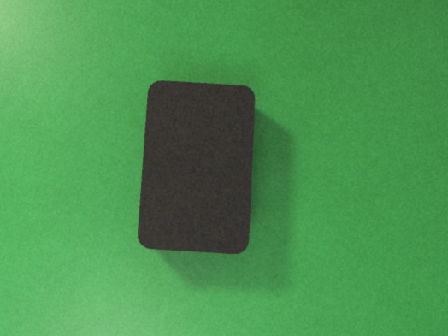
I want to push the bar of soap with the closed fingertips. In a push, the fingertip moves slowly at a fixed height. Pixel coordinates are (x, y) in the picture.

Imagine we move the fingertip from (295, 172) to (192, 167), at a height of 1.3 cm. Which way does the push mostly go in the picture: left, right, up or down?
left

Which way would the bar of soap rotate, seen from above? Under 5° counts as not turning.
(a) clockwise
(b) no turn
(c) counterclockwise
b
